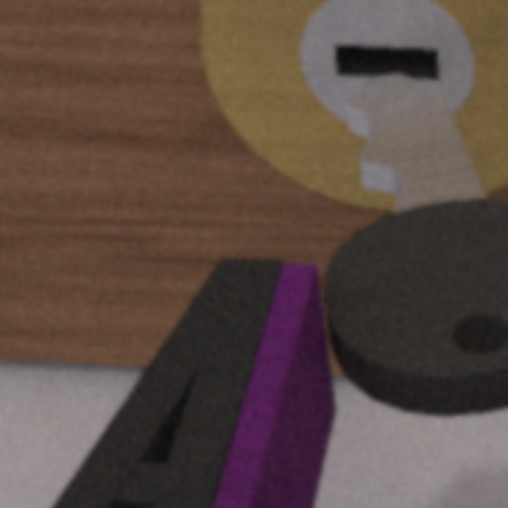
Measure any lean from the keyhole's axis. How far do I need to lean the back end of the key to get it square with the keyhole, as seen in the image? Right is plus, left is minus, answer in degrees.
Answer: -19°

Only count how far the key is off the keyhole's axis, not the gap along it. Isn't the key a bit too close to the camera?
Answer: No

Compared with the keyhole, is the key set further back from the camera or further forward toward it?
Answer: Further back
